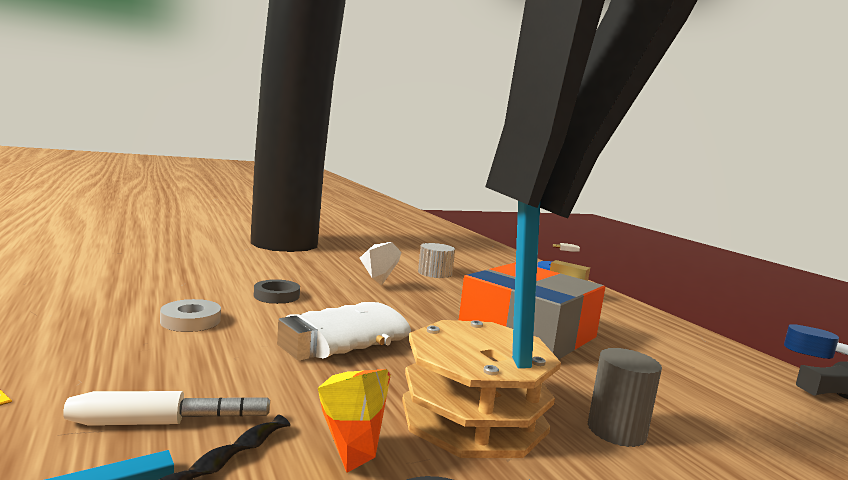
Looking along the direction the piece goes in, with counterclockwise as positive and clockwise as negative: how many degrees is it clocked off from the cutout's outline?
-24°
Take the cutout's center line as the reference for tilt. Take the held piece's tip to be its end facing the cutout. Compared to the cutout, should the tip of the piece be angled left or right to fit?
Left.
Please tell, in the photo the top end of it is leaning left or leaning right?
left
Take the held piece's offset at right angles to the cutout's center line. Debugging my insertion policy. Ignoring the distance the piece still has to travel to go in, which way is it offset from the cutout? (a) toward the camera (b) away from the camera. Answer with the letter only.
a
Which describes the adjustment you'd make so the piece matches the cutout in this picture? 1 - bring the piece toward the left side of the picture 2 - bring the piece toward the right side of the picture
1
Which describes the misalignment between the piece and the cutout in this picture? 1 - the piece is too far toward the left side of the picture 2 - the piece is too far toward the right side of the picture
2
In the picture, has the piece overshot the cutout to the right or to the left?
It has overshot to the right.
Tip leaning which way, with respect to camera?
Away from the camera.
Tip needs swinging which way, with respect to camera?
Toward the camera.
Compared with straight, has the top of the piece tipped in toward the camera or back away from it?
It has tipped 8 degrees in toward the camera.
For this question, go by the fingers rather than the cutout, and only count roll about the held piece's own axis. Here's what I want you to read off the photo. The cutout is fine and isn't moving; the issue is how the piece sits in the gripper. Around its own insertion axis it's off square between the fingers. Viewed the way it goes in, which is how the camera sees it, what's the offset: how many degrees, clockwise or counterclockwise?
25 degrees clockwise
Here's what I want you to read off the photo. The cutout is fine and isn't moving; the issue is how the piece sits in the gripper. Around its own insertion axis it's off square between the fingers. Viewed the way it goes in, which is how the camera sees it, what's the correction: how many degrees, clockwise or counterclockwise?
25 degrees counterclockwise
